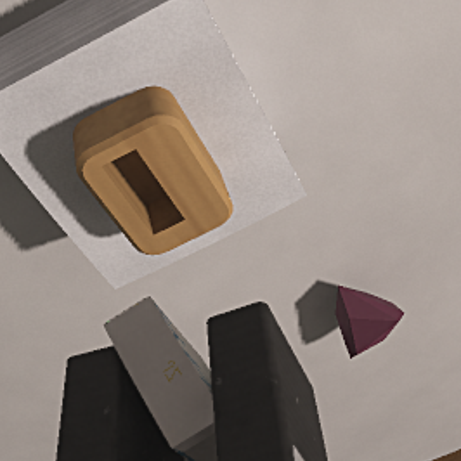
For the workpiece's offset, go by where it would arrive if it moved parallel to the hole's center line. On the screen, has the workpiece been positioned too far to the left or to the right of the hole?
It has been positioned too far to the left.
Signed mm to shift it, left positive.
-4 mm
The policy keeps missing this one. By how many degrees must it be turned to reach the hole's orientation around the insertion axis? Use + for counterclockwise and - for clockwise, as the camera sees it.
3.3°
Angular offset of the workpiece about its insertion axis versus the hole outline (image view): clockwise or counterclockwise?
clockwise
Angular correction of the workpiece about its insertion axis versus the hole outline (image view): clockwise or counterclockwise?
counterclockwise
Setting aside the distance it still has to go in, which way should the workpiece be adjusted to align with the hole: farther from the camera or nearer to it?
Farther
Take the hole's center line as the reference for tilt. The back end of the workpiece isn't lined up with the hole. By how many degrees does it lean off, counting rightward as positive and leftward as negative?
+15.6°
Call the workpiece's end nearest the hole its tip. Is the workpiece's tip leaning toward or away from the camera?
It's leaning toward the camera.
